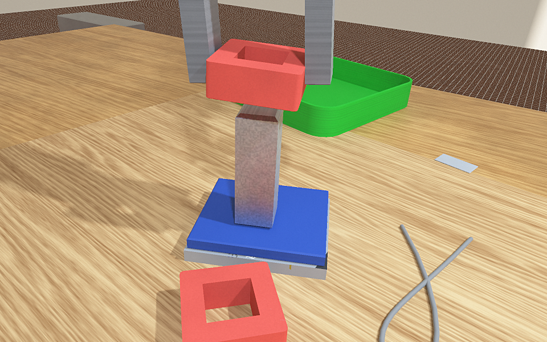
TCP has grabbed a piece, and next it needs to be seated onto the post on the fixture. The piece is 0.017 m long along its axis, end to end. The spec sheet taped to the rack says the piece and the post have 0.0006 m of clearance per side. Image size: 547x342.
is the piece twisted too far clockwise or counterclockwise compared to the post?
clockwise
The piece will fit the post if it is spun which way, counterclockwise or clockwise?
counterclockwise
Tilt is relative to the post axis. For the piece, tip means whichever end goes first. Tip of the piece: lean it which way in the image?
Right
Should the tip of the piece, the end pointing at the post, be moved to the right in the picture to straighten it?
Yes
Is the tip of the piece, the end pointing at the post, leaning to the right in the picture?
No
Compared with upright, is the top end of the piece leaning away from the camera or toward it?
toward
